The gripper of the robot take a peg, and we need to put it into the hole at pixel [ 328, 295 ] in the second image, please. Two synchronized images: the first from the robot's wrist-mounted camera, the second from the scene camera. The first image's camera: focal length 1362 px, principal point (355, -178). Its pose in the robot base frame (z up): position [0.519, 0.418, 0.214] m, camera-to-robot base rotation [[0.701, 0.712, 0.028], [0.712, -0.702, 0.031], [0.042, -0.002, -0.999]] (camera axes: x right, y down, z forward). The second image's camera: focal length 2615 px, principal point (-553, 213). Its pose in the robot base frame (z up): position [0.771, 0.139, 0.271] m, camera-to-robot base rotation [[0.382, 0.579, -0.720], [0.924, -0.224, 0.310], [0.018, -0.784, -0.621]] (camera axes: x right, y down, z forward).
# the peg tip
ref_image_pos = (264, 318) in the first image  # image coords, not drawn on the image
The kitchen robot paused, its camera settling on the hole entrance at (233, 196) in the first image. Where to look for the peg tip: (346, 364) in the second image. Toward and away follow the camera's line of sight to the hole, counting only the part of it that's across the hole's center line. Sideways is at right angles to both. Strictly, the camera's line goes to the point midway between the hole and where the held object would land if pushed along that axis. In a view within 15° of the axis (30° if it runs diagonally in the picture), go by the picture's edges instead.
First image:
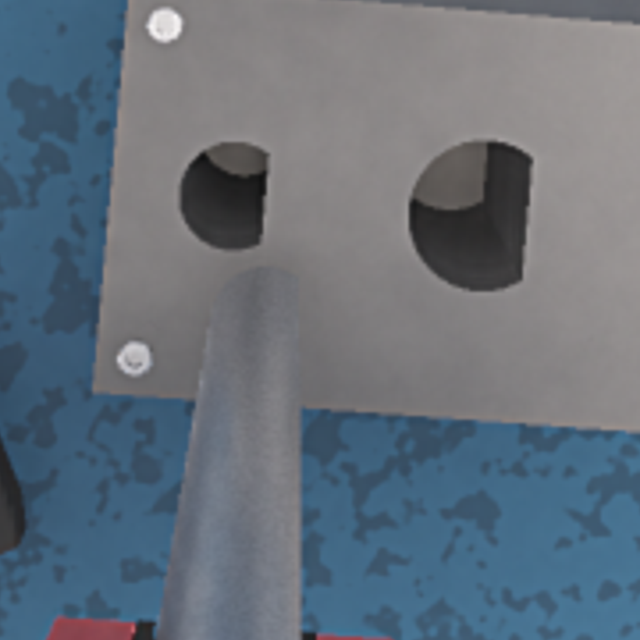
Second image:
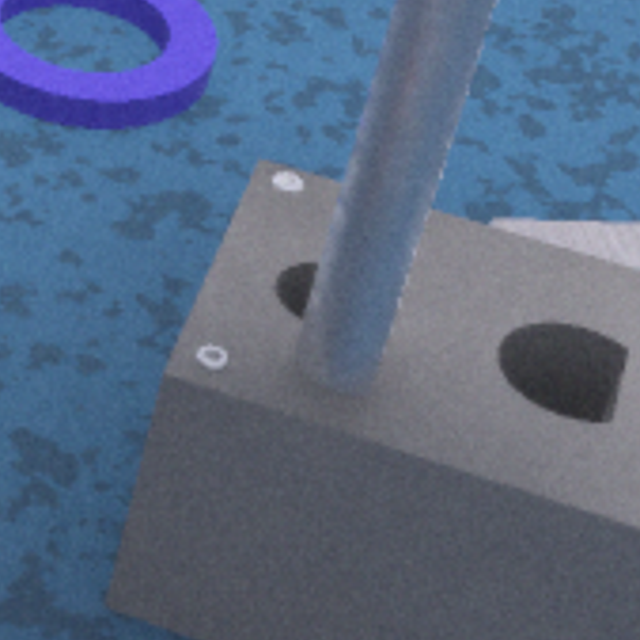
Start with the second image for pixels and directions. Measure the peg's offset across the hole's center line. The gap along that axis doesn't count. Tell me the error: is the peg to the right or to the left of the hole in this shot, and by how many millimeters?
To the right, 5.2 millimeters

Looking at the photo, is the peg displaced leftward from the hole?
No

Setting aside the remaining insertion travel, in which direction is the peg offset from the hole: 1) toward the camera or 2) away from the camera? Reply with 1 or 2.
1

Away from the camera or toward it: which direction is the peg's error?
Toward the camera.

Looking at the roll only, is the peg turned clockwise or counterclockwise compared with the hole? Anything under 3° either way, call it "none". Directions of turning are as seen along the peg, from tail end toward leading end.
none
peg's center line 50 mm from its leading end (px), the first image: (252, 504)
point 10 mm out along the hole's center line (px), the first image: (230, 216)
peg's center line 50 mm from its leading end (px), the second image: (435, 77)
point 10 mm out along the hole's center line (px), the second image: (343, 242)
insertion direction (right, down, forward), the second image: [-0.02, 0.78, 0.62]
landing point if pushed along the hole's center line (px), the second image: (344, 372)
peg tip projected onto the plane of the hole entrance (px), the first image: (265, 314)
